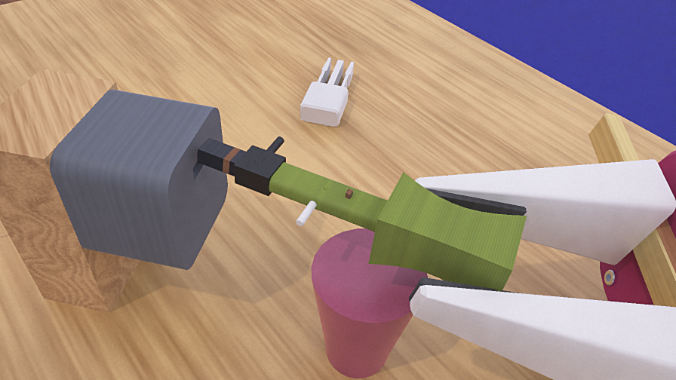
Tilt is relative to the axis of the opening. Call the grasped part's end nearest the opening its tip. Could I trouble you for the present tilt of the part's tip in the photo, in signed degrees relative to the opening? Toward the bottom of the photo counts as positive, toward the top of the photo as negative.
-9°
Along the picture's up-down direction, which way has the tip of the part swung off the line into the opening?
Upward
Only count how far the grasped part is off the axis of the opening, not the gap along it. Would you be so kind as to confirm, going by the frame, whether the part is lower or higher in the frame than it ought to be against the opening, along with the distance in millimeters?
Higher, 5.3 mm
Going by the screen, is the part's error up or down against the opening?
The error is up on the screen.
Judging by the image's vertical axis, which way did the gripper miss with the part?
Up
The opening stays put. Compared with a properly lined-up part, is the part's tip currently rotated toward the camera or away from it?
The tip is rotated 8° away from the camera.
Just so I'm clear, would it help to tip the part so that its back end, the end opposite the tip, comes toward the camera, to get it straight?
No
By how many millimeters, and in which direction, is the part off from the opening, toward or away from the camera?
5.5 mm toward the camera
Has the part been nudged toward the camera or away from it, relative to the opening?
Toward it
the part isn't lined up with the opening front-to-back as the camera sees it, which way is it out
forward, toward the camera
